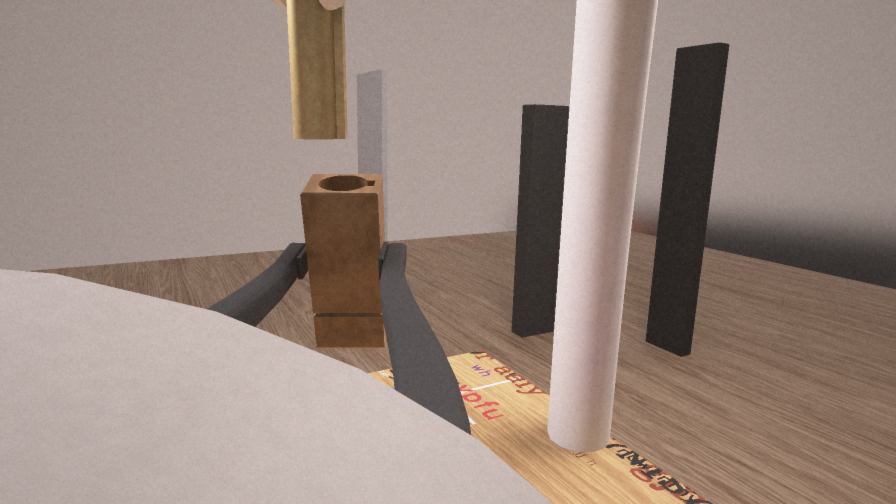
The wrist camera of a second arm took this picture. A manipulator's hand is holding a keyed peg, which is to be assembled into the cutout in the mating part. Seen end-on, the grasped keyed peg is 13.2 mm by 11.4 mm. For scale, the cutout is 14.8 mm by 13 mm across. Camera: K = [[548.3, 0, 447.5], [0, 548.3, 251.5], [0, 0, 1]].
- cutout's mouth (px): (343, 182)
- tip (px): (316, 138)
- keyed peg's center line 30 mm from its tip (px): (311, 9)
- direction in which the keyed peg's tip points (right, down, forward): [-0.02, 0.96, 0.26]
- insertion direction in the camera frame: [-0.02, 0.90, 0.44]
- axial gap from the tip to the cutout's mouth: 12.5 mm
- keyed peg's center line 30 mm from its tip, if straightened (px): (305, 8)
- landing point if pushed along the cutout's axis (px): (321, 185)

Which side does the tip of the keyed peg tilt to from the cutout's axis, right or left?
left

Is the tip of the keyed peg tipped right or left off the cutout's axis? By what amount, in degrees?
left, 3 degrees

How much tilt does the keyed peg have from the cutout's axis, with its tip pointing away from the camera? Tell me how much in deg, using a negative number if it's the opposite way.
-10

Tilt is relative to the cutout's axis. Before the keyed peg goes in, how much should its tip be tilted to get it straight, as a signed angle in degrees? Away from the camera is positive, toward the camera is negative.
+10°

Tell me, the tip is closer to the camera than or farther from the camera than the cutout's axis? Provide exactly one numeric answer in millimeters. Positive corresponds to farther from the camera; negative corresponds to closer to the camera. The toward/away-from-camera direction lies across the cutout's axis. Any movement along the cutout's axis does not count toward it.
-0.9
